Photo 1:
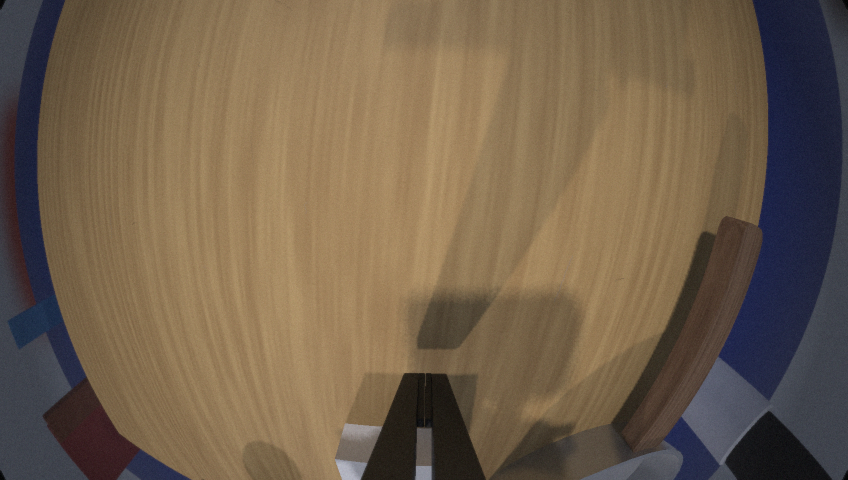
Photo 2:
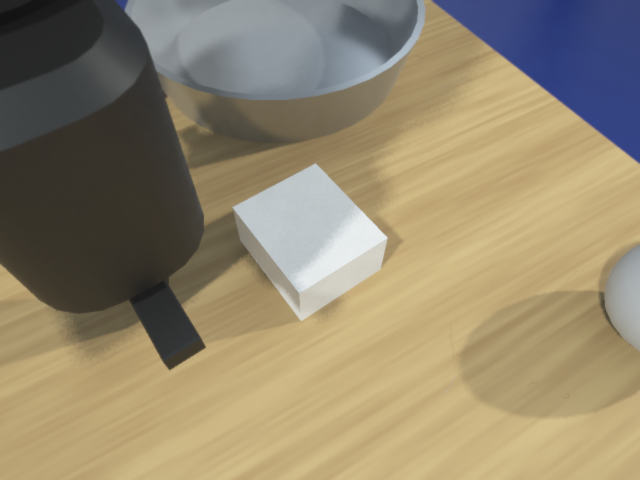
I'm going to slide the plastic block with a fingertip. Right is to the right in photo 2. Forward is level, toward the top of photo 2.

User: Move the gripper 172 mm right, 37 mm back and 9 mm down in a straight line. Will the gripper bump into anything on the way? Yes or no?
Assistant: Yes
